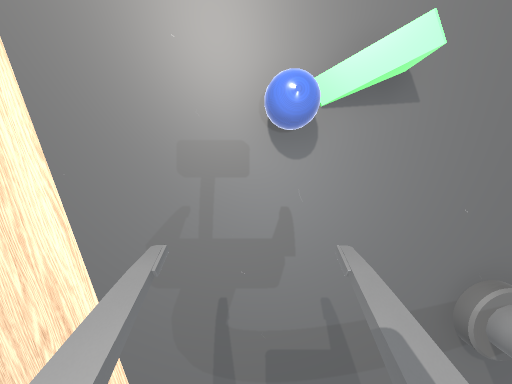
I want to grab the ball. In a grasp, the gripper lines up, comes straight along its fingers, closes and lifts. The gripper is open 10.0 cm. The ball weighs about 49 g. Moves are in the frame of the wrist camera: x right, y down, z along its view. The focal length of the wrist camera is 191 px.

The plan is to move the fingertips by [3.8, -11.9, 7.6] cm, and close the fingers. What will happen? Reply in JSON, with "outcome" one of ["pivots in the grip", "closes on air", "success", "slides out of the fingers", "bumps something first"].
{"outcome": "success"}

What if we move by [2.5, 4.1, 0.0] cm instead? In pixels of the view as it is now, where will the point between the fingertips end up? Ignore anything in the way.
[293, 315]

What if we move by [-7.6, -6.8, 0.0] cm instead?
[126, 133]

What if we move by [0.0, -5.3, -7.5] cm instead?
[245, 99]
